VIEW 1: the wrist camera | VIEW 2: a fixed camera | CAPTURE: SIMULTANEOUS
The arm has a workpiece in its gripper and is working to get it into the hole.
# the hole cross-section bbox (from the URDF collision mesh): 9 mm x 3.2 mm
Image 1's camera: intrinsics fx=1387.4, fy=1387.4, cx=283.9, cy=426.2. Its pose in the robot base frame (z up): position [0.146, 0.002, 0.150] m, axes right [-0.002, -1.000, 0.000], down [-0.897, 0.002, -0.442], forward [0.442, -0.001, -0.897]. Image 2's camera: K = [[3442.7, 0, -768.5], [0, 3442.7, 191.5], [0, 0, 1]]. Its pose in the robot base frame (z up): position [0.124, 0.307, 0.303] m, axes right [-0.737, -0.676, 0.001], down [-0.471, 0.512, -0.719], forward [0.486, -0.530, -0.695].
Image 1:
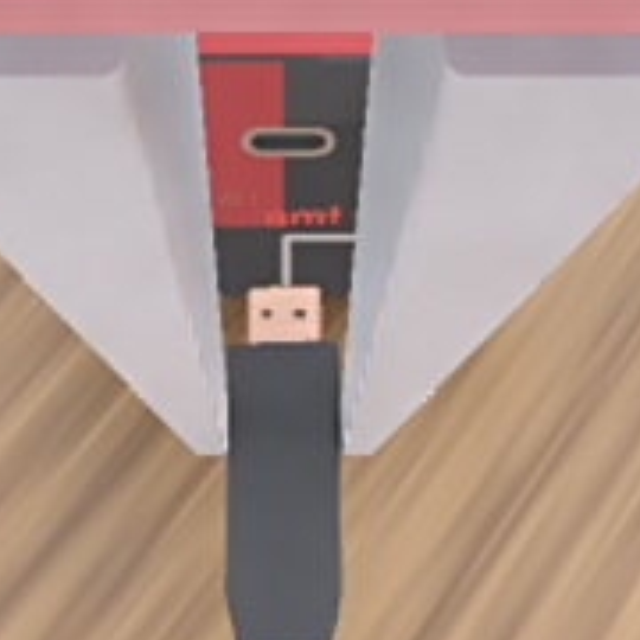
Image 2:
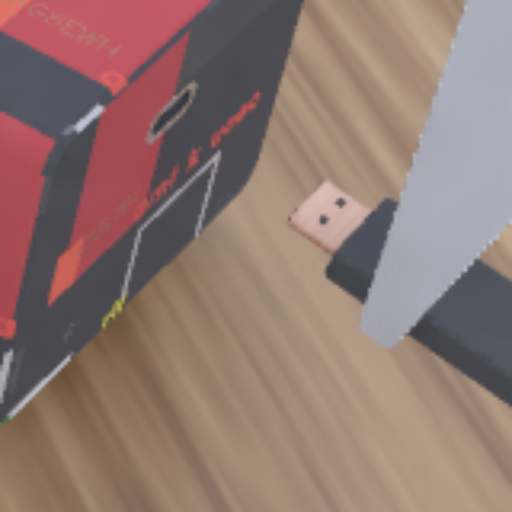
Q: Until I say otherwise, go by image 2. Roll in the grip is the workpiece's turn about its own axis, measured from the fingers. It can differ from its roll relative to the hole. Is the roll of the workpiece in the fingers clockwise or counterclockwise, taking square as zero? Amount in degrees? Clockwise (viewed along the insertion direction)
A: counterclockwise, 6 degrees

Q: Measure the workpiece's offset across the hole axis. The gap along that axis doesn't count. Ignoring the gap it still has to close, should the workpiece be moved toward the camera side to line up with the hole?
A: Yes

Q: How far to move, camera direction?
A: 1.0 mm toward the camera.

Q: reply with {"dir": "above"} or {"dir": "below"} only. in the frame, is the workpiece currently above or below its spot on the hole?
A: {"dir": "below"}

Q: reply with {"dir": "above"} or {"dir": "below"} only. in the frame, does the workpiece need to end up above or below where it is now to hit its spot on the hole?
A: {"dir": "above"}

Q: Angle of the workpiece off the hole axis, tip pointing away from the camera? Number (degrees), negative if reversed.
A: -6

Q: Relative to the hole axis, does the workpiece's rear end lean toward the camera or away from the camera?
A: away
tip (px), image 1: (284, 290)
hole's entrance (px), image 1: (288, 141)
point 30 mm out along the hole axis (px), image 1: (289, 365)
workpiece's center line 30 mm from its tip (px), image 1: (284, 551)
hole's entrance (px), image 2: (171, 112)
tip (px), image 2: (305, 201)
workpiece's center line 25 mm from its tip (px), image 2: (484, 325)
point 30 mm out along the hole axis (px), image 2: (392, 229)
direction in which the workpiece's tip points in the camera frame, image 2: [-0.73, -0.58, 0.37]
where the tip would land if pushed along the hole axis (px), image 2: (165, 127)
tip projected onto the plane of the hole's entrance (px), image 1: (283, 152)
